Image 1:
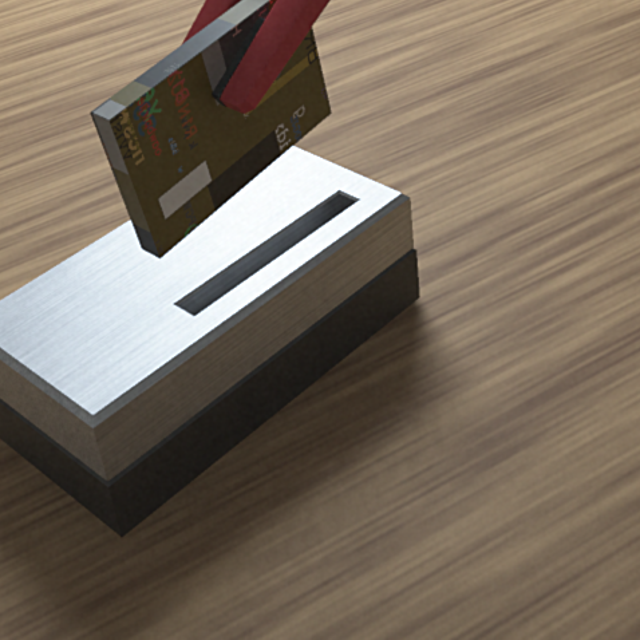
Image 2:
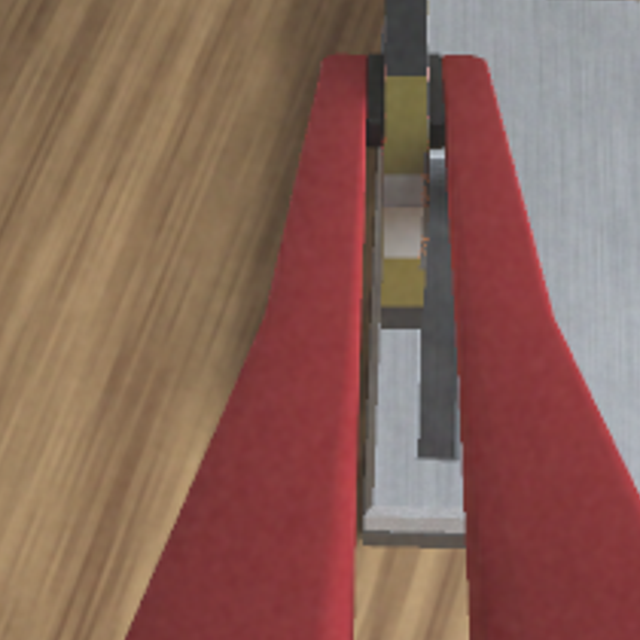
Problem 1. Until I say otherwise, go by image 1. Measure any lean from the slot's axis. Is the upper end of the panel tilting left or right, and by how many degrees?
Left, 6 degrees
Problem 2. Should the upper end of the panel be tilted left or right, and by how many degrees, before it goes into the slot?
Right, 6 degrees
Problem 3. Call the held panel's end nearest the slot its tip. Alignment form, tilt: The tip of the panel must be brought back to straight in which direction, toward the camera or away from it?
The tip must be brought back 5° toward the camera.
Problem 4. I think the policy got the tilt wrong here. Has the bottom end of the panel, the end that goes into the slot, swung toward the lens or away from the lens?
away
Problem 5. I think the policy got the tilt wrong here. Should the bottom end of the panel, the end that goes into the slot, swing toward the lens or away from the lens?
toward
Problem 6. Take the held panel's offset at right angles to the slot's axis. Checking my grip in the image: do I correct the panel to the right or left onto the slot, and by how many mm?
Right, 4.3 mm
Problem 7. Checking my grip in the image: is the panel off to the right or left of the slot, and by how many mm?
Left, 4.3 mm
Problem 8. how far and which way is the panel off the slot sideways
4.3 mm left
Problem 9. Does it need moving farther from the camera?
Yes.
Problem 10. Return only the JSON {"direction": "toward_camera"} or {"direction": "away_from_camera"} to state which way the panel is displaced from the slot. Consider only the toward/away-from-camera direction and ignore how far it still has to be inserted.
{"direction": "toward_camera"}
